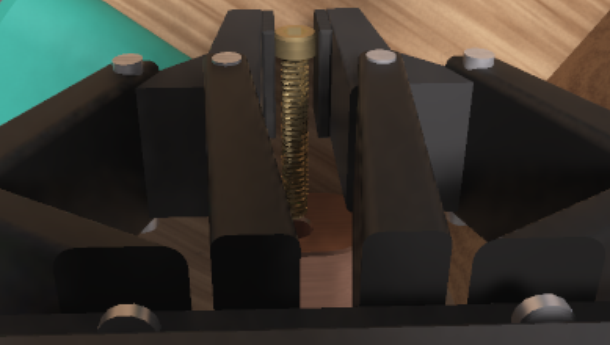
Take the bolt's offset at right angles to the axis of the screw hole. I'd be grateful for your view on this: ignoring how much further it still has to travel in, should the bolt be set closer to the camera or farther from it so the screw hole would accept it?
farther
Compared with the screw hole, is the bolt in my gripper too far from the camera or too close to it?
It's too close to the camera.
